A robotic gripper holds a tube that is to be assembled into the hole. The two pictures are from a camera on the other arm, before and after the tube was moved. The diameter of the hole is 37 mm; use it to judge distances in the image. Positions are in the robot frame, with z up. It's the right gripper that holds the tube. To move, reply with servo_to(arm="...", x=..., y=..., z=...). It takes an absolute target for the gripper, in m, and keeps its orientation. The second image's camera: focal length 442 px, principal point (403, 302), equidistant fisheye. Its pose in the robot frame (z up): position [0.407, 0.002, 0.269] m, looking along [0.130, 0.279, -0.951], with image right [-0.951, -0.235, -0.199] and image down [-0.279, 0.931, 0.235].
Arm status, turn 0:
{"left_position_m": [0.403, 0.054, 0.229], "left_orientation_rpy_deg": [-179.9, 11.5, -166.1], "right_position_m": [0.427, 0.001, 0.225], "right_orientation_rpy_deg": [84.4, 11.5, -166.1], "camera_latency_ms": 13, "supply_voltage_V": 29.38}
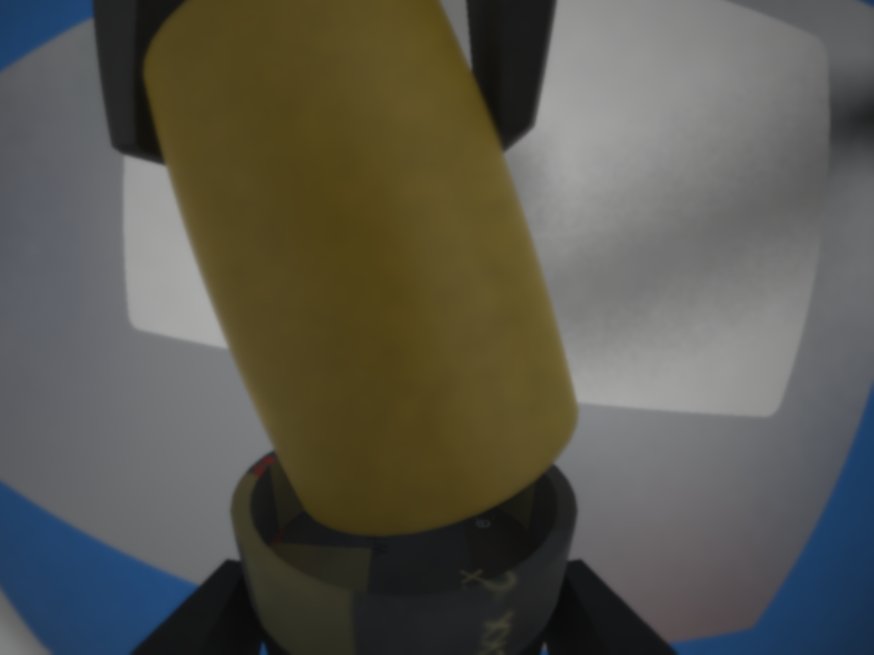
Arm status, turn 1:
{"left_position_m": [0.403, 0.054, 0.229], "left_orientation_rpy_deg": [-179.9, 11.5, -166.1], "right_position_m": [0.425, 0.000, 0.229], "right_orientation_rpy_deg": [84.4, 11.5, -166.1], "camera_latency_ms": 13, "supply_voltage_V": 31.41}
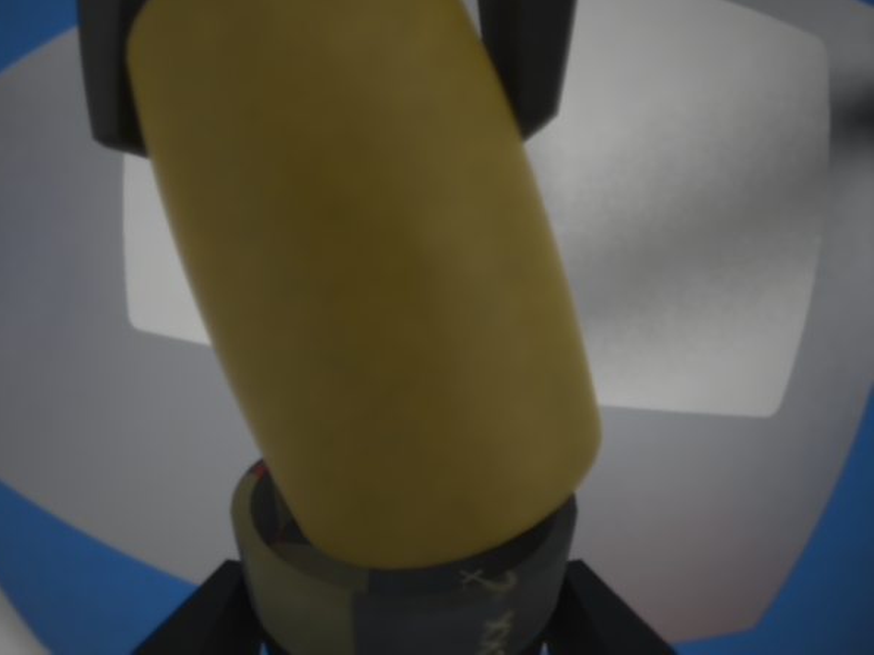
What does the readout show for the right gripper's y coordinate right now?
0.000 m

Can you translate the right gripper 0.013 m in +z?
servo_to(arm="right", x=0.425, y=0.000, z=0.242)
